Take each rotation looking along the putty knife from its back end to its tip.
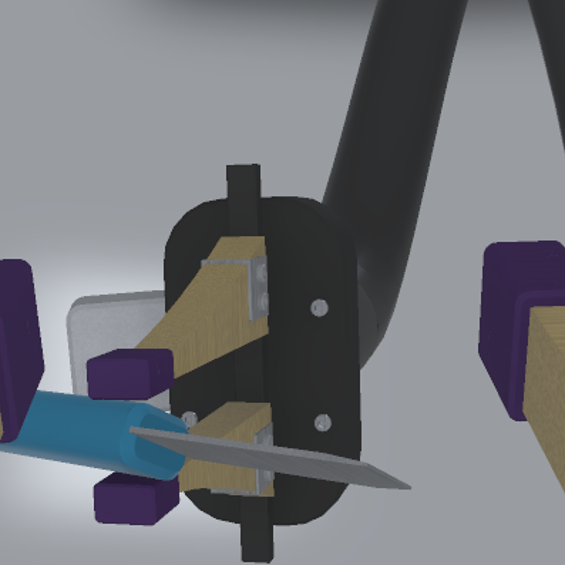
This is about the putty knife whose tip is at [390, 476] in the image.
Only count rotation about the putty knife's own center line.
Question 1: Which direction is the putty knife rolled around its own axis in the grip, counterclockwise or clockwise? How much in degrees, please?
counterclockwise, 28°
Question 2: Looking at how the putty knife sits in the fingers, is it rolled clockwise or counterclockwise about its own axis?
counterclockwise
